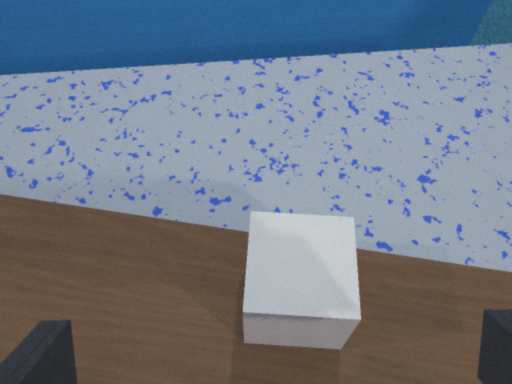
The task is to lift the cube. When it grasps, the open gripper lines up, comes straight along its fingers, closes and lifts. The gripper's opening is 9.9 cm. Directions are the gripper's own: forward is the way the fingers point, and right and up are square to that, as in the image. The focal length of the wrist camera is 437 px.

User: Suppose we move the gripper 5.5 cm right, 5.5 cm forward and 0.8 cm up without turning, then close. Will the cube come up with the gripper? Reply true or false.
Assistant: false

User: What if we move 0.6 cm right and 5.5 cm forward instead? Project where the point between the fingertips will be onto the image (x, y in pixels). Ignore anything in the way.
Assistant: (283, 265)
